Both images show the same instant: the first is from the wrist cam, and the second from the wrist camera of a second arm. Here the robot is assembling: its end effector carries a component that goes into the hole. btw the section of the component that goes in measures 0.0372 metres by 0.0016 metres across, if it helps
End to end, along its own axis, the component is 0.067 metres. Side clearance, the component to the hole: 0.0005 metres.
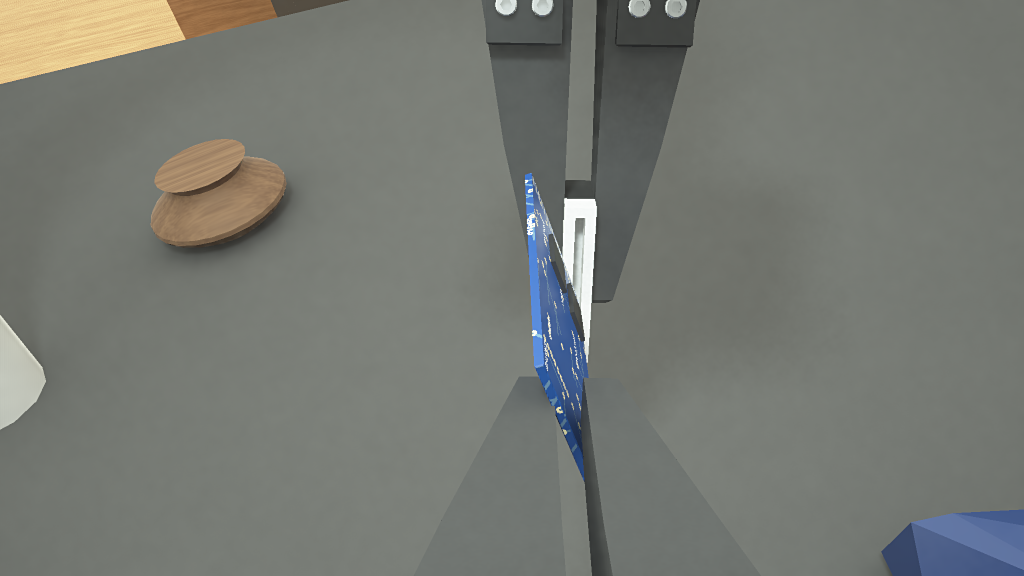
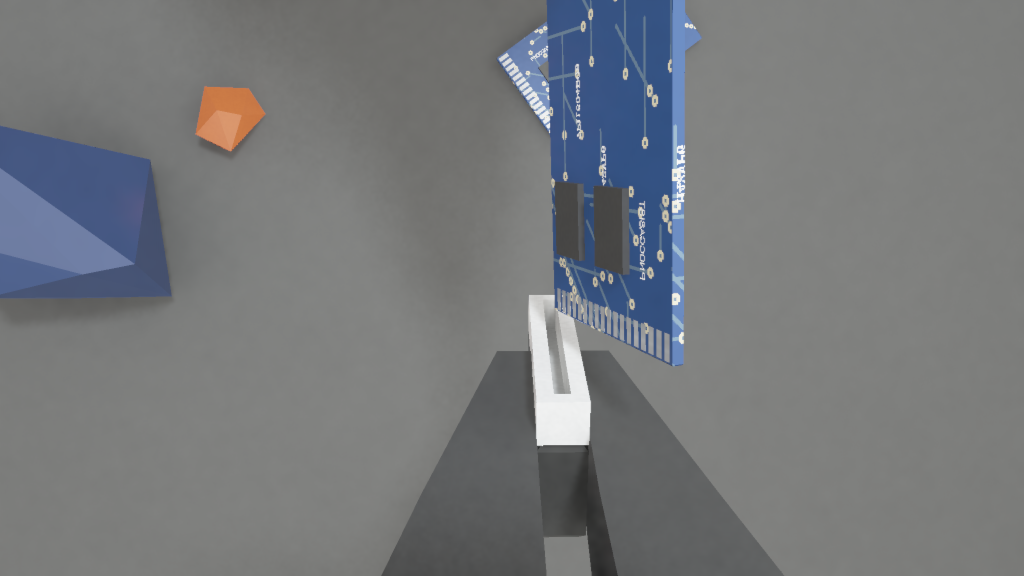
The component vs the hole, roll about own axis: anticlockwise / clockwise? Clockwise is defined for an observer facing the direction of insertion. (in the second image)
Anticlockwise

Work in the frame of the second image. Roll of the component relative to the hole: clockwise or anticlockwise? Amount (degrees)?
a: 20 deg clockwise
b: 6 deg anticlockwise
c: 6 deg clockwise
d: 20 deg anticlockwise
d

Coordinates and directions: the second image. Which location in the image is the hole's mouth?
[555, 340]

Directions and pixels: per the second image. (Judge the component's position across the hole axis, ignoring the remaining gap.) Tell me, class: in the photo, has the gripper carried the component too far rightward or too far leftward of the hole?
It has carried it too far rightward.

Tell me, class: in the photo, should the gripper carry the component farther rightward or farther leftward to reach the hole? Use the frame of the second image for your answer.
It should carry it farther leftward.

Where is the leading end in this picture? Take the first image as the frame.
[552, 240]

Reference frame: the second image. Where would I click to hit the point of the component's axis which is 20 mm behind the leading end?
[607, 195]

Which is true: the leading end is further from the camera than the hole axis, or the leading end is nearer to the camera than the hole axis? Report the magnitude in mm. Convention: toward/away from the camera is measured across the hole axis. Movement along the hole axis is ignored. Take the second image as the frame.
16 mm nearer

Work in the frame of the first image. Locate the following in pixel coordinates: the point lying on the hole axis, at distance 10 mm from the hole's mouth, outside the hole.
[579, 305]

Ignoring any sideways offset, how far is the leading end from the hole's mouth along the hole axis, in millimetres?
8 mm

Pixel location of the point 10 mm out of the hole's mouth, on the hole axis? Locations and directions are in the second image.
[556, 284]

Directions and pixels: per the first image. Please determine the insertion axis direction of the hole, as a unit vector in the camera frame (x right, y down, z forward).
[0.02, -0.42, 0.91]

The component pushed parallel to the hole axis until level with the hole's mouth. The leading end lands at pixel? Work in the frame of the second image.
[607, 385]

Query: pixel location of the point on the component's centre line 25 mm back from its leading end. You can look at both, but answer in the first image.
[558, 301]

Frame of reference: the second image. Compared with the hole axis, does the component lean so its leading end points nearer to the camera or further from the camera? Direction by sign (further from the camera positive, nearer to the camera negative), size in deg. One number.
-9

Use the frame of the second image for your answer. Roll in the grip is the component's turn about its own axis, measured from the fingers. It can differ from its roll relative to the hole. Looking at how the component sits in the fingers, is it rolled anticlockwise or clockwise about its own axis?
Anticlockwise

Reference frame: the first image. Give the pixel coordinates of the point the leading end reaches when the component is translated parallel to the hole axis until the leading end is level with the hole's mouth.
[552, 227]

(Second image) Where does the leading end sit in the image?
[609, 333]

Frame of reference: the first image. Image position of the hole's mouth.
[577, 288]

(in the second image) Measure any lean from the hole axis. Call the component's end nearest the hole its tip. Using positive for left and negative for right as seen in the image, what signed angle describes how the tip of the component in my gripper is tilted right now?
-3°

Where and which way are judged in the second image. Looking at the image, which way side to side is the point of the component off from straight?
Right

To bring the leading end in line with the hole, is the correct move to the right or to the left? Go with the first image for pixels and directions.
Right

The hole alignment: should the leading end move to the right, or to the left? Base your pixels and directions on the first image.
Right
